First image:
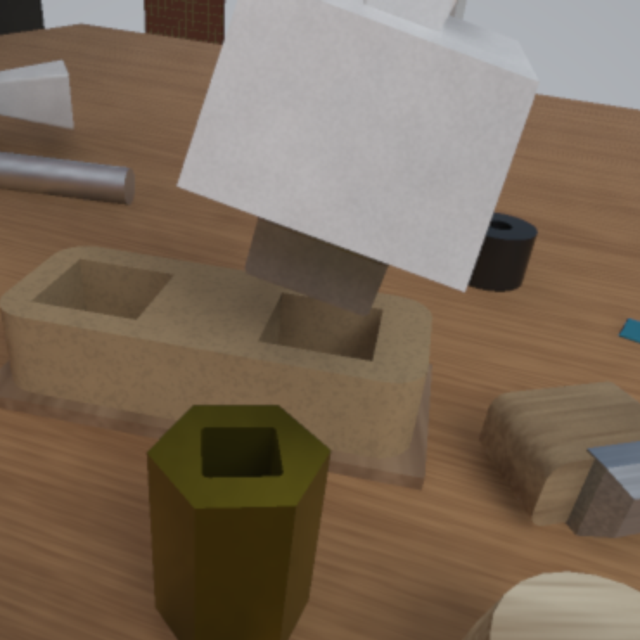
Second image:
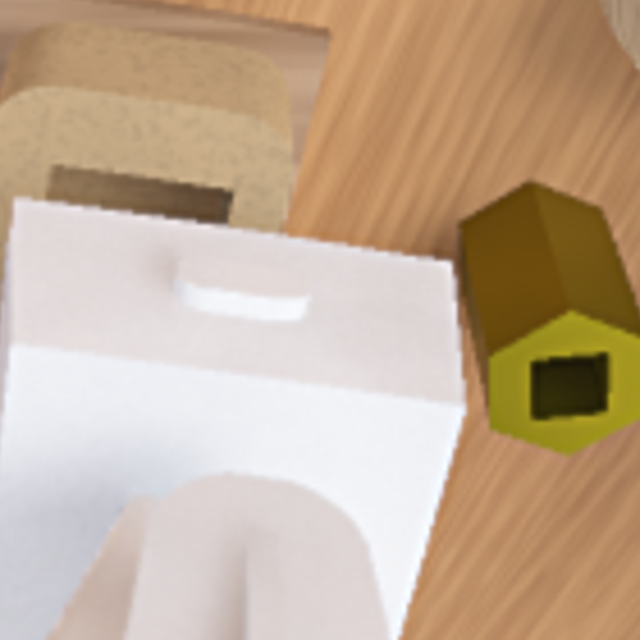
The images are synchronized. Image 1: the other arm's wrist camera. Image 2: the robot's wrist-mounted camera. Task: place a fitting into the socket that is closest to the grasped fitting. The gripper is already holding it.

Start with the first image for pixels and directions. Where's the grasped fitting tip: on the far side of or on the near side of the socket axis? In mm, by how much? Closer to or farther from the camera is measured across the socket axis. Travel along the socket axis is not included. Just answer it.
Near side, 11.6 mm

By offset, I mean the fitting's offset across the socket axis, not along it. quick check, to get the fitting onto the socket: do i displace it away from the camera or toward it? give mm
away from the camera, 11.6 mm

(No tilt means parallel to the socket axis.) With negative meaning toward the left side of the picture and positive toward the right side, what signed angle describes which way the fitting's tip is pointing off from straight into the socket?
-12°
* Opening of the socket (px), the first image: [324, 324]
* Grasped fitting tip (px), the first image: [315, 270]
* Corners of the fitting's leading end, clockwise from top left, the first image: [274, 230], [376, 267], [363, 316], [246, 273]
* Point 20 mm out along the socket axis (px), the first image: [333, 252]
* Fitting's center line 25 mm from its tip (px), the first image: [351, 165]
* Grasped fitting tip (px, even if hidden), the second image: [199, 350]
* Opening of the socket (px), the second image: [130, 252]
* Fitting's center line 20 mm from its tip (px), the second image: [201, 415]
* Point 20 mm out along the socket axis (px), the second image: [122, 328]
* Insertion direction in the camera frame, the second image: [-0.02, -0.69, 0.72]
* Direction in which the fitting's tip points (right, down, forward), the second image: [-0.06, -0.54, 0.84]
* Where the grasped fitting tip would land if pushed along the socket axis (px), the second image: [201, 274]
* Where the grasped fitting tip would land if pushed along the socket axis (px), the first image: [307, 345]

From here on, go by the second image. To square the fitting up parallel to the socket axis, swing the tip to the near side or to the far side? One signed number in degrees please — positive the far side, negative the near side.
-12

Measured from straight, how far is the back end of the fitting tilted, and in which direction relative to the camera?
12°, toward the camera
